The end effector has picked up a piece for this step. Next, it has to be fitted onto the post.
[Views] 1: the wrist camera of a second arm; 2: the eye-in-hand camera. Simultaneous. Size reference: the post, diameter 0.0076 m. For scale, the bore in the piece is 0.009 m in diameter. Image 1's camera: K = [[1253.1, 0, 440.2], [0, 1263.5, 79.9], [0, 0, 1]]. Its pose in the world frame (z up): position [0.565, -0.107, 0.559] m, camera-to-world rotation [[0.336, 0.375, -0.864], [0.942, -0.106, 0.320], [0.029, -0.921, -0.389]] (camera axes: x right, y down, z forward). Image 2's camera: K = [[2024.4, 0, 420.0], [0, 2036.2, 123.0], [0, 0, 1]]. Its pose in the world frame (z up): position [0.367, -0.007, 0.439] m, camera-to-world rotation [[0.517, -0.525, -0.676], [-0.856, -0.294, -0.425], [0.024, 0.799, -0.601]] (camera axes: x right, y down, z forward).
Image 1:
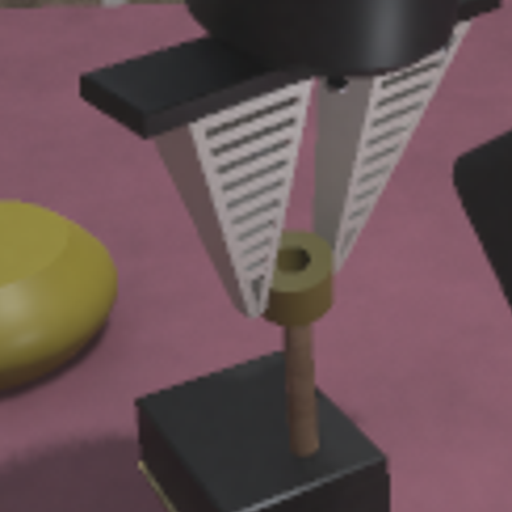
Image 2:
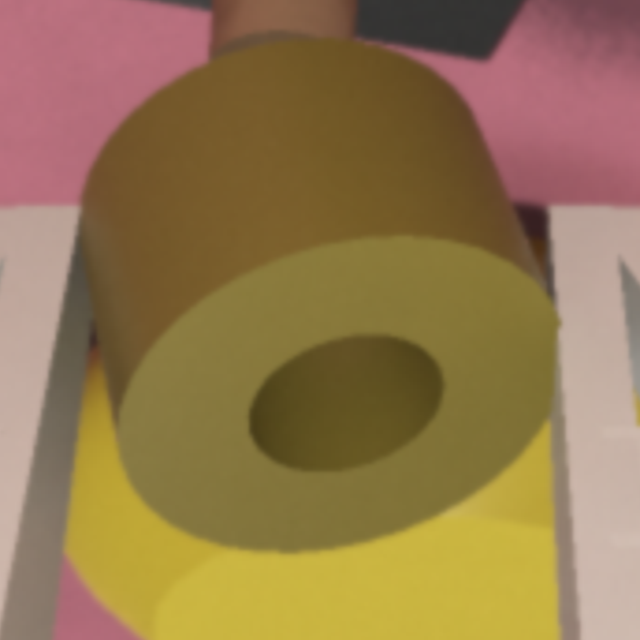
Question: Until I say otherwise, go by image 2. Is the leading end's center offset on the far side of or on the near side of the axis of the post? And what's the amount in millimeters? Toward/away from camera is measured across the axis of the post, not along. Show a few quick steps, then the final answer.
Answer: Image 2: leading end at (285,199), post at (281,73)
Image 1: leading end at (294,296), post at (296,321)
Let g be the gap along the axis, d the offset away from image 2's camera, and s the offset to the right in image 2
s ≈ 0.5 mm
In image 2 it looks 6.2 mm out along the axis: 0.83 g + 0.56 d = 6.2
In image 1 it looks -0.2 mm across the axis (right is positive): -0.62 d - 0.78 s = -0.2
Solving: g = 7.7 mm, d = -0.3 mm
Final answer: Near side, 0.3 mm
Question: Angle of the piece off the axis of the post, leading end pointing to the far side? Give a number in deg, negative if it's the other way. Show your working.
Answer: If it were straight, the piece would be seen about 60° from end-on
It's seen about 44° from end-on
Its back end leans 60 - 44 = 16° to the near side, so its leading end points to the far side
Final answer: 16
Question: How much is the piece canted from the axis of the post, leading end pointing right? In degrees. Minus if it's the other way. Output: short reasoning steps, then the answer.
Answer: Leading end at (285,199)
10 mm back along its center line: (329,345)
If it were straight, that would be at (277,383)
The difference has a component of 49.2 px right
At about 21.5 px/mm, that's 49.2 / 21.5 = 2.3 mm
Its back end leans asin(2.3 / 10) = 13° that way, so its leading end points left
Final answer: -13
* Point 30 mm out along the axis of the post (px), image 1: (290,215)
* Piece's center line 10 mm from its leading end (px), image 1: (292,269)
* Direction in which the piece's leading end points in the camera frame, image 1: [-0.03, 0.76, 0.64]
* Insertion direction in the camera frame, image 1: [0.01, 0.95, 0.33]
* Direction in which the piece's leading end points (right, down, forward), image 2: [-0.25, -0.64, 0.72]
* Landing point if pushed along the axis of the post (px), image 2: (290,71)
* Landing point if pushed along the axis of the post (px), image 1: (296,322)
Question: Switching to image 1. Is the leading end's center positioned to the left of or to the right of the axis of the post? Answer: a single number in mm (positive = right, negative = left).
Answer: -0.2
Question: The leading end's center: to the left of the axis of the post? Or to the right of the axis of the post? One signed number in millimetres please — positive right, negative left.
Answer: -0.2
